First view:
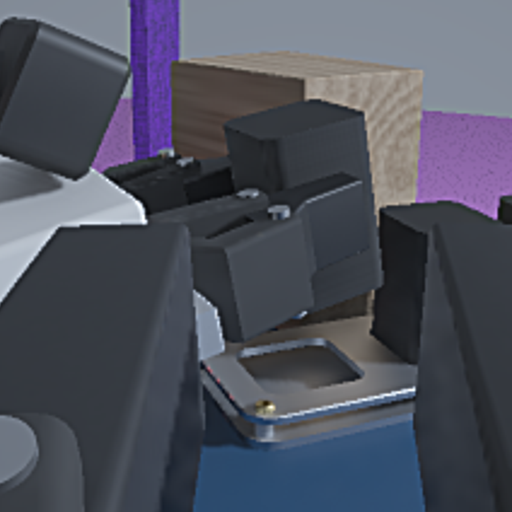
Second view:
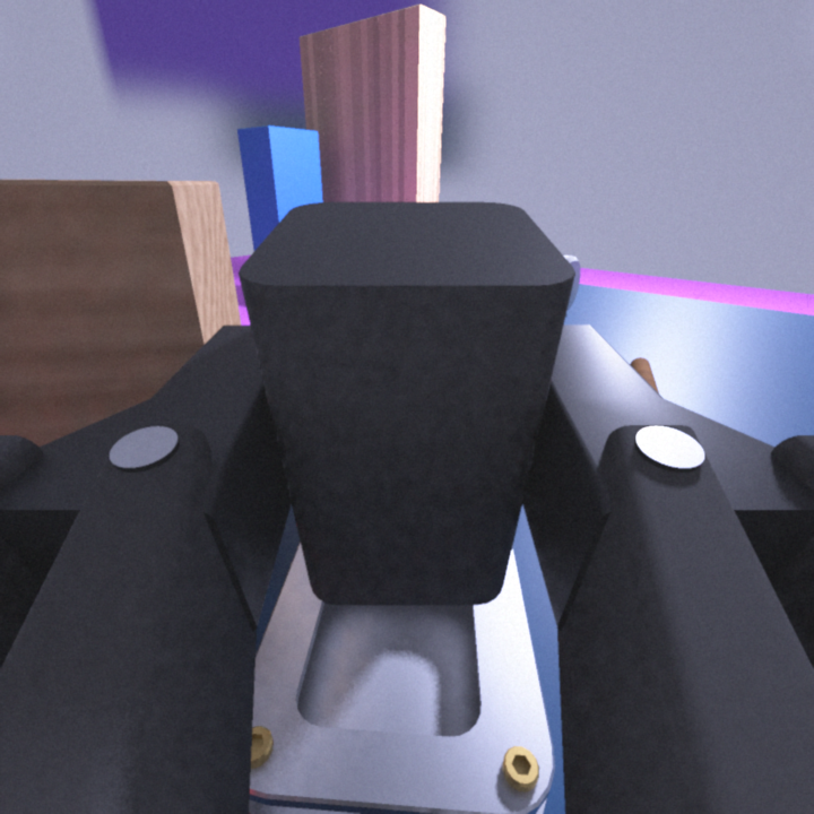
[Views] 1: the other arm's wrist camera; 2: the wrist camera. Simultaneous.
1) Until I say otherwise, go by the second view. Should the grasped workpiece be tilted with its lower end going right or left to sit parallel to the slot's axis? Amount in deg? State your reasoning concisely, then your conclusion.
Lower end at (407, 523)
30 mm back along its center line: (407, 366)
If it were straight, that would be at (409, 349)
The difference has a component of 2.6 px left
At about 7.75 px/mm, that's 2.6 / 7.75 = 0.3 mm
Its back end leans asin(0.3 / 30) = 1° that way, so its lower end points right
=> 1° left

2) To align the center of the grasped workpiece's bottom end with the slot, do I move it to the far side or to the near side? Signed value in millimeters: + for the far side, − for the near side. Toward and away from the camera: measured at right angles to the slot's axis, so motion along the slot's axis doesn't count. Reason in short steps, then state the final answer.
The second view: lower end at (407, 523), slot at (393, 641)
The first view: lower end at (316, 283), slot at (298, 364)
Let g be the gap along the axis, d the offset away from the second view's camera, and s the offset to the right in the second view
s ≈ 2.2 mm
In the second view it looks 17.1 mm out along the axis: 0.58 g + 0.81 d - 0.02 s = 17.1
In the first view it looks 21.7 mm out along the axis: 0.9 g + 0.22 d - 0.39 s = 21.7
Solving: g = 24.1 mm, d = 3.9 mm
=> -3.9

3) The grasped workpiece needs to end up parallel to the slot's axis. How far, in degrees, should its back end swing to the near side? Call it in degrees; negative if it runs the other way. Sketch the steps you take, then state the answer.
If it were straight, the grasped workpiece would be seen about 49° from end-on
It's seen about 39° from end-on
Its back end leans 49 - 39 = 10° to the near side, so its lower end points to the far side
=> -10

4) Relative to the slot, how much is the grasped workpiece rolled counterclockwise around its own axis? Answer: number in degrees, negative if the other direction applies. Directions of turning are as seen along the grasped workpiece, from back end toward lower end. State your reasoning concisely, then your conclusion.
Across its lower end, its midline runs from (320, 523) to (493, 523)
Matched to the slot, that would run from (321, 518) to (494, 527)
So it's rolled about 4° counterclockwise
=> 4

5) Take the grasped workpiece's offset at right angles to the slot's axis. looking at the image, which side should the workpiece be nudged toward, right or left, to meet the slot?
left

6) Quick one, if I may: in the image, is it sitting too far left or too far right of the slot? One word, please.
right

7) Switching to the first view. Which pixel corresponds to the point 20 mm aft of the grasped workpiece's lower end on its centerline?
(306, 214)

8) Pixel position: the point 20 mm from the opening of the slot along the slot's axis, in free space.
(300, 297)

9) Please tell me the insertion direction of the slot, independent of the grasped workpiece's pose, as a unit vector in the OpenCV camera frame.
[-0.02, 0.89, 0.46]

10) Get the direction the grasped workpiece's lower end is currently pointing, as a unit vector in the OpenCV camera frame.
[0.13, 0.84, 0.52]

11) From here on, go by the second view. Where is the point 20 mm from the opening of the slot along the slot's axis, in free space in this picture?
(393, 559)

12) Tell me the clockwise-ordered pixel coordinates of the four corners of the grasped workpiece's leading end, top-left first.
(332, 462), (481, 462), (509, 605), (304, 605)

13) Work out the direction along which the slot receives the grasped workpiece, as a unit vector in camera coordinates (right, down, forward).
[-0.01, 0.89, 0.45]

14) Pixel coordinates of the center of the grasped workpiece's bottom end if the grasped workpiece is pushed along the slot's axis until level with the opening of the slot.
(405, 623)

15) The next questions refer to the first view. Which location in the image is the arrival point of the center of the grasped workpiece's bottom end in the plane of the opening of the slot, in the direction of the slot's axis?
(314, 364)

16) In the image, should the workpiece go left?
Yes

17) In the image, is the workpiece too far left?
No
